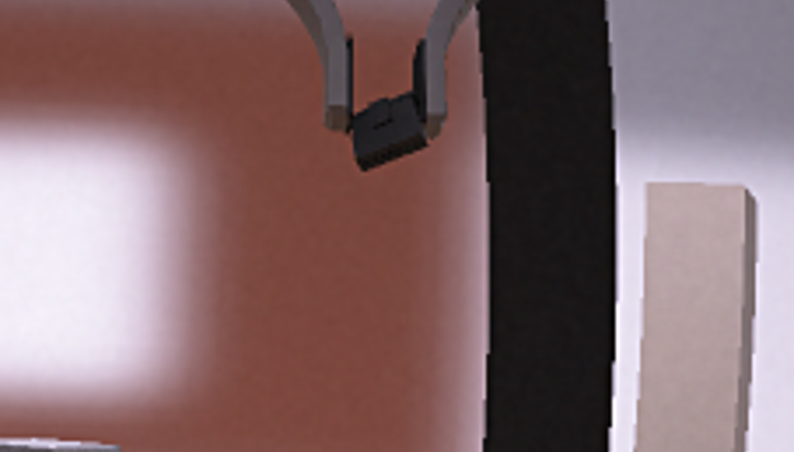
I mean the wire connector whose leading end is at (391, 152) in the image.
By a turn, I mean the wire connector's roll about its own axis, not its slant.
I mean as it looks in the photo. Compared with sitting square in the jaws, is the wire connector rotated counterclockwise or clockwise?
Counterclockwise
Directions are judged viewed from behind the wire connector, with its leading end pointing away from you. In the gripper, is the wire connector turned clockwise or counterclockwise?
Clockwise
